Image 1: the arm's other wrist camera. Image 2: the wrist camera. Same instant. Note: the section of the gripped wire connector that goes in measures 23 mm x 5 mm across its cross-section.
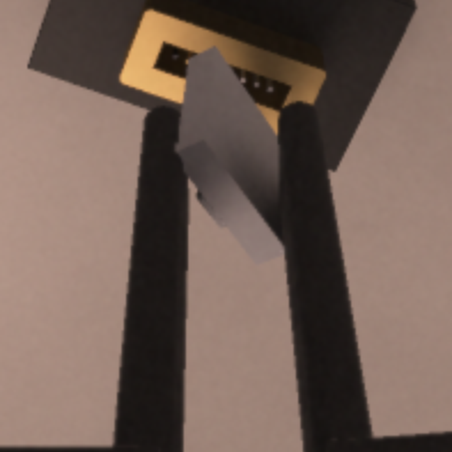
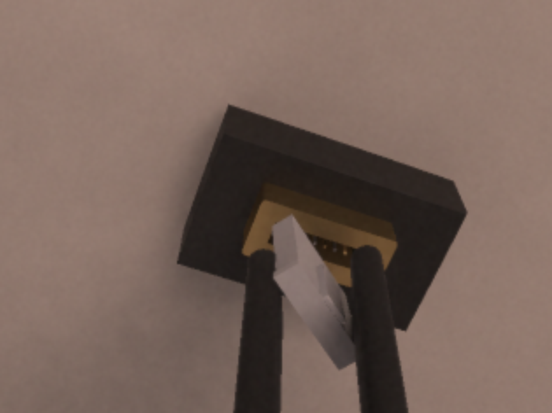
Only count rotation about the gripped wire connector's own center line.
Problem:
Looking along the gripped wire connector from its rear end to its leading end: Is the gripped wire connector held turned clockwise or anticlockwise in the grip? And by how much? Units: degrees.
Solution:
anticlockwise, 29°
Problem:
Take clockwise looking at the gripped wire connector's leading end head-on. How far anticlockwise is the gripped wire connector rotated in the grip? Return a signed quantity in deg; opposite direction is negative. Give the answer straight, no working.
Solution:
-29
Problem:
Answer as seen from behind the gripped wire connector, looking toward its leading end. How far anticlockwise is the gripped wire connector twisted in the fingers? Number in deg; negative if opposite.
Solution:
29
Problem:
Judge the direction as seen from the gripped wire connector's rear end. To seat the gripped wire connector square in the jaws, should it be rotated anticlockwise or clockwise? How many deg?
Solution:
clockwise, 29°
